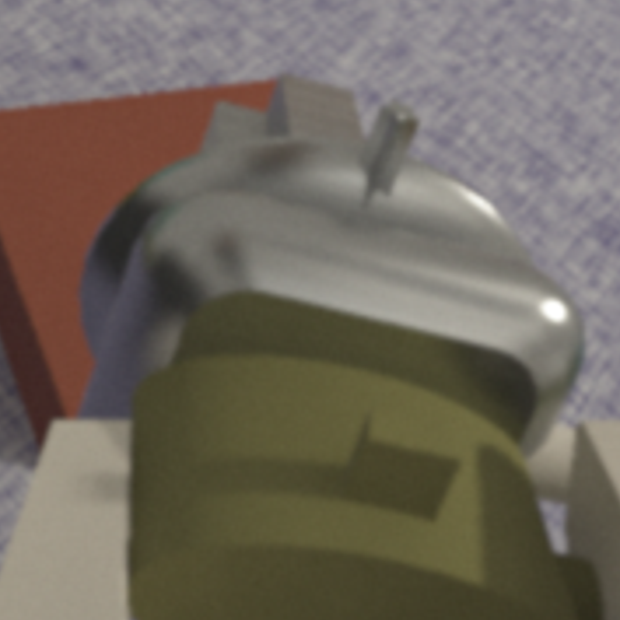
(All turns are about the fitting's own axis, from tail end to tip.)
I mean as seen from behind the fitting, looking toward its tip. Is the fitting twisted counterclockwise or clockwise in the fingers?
Clockwise

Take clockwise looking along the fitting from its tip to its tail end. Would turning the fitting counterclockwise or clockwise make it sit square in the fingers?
Clockwise

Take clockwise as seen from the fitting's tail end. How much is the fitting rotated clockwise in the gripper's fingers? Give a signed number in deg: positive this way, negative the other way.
16

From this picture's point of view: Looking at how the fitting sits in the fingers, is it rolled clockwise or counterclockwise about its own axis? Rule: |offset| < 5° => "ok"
Clockwise
